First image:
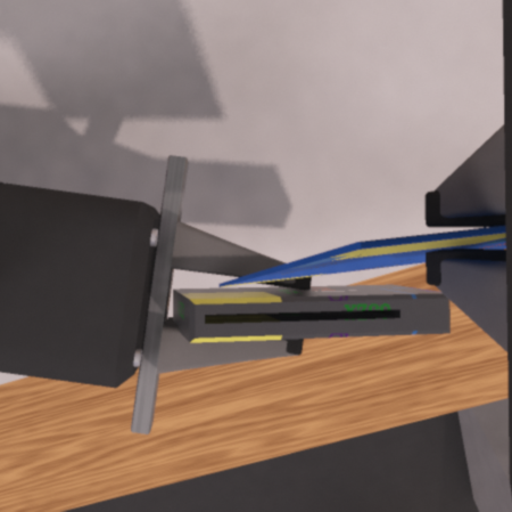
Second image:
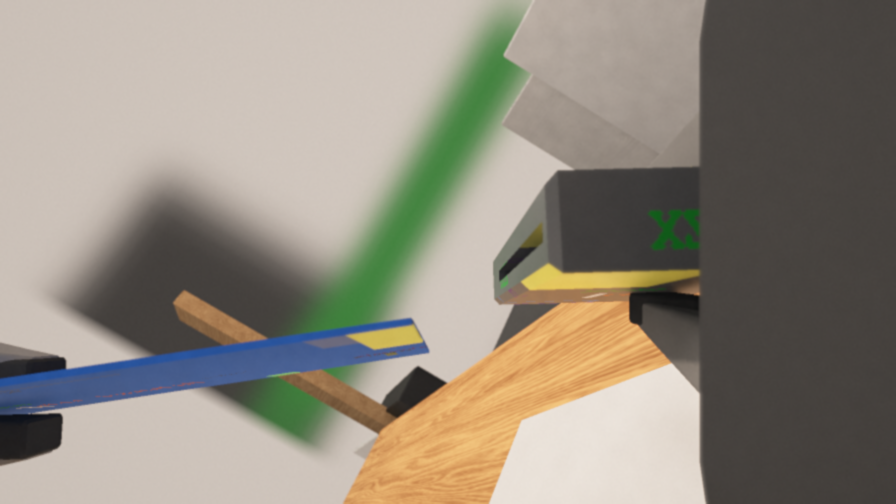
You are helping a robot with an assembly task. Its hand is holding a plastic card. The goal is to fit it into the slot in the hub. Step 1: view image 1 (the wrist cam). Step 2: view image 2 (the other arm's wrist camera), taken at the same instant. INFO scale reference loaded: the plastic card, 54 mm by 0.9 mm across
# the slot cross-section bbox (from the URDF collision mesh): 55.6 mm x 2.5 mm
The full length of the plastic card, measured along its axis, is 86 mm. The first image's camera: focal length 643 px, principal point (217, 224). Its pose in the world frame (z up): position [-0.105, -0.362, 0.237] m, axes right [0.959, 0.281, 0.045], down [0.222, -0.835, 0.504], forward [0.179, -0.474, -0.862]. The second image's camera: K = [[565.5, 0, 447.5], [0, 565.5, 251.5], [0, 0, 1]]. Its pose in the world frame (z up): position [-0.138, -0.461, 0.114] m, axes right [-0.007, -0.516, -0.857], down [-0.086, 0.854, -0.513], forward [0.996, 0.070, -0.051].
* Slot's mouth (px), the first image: (305, 316)
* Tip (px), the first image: (324, 273)
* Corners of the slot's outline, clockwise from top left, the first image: (204, 314), (400, 309), (400, 318), (204, 324)
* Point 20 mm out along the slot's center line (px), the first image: (332, 326)
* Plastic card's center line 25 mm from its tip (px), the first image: (365, 264)
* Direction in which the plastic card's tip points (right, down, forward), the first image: [-0.18, 0.14, 0.97]
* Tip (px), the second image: (423, 340)
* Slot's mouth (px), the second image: (514, 260)
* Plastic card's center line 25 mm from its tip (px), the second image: (269, 363)
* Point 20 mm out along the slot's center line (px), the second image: (393, 263)
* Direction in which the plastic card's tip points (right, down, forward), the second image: [0.99, -0.14, 0.03]
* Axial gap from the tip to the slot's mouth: 15.2 mm
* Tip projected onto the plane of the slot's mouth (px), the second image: (517, 337)
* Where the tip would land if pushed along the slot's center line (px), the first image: (305, 270)

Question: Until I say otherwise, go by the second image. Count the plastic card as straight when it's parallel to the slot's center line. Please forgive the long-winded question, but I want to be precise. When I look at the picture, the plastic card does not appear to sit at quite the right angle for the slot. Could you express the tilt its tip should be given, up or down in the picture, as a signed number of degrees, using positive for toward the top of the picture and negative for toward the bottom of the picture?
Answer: -7°

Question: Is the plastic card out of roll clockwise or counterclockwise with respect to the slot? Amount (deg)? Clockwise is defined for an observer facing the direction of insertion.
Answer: 6 degrees counterclockwise

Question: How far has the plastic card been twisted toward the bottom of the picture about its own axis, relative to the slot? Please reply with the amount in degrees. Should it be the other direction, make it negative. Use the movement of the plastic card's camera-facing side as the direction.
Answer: -6

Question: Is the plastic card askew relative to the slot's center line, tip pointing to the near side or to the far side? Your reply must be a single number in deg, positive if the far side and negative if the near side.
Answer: +1

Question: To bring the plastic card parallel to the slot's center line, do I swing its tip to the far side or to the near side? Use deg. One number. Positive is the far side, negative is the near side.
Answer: -1

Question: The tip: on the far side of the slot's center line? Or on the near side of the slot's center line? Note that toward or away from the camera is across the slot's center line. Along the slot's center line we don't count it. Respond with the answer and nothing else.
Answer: Near side

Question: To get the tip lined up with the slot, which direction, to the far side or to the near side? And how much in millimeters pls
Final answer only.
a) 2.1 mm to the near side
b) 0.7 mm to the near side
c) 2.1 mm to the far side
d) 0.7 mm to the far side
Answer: d

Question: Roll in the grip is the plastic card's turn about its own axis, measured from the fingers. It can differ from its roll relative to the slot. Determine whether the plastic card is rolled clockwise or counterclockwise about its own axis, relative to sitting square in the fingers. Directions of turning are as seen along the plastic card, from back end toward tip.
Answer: Counterclockwise
